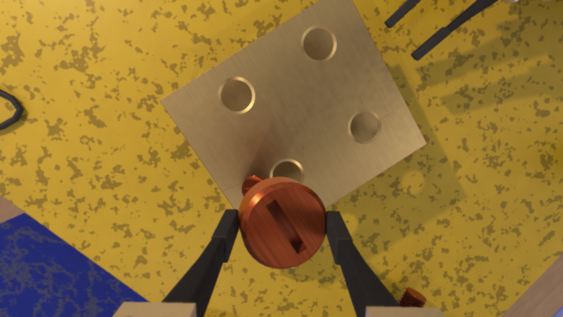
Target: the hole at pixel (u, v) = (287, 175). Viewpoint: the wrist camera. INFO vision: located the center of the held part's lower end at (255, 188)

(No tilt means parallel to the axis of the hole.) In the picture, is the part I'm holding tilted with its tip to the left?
Yes

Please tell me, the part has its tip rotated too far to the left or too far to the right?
Too far to the left.

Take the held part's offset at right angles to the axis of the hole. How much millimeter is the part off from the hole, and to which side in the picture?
23 mm to the left

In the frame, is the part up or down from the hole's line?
It's down from the line in the frame.

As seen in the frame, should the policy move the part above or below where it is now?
Above

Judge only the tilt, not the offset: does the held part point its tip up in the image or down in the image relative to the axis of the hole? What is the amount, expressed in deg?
3.4 deg down
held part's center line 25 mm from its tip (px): (261, 195)
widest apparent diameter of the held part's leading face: 26 px
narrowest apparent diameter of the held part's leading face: 25 px
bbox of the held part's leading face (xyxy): [242, 175, 267, 201]
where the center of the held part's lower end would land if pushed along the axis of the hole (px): (255, 187)
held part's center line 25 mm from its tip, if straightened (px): (256, 198)
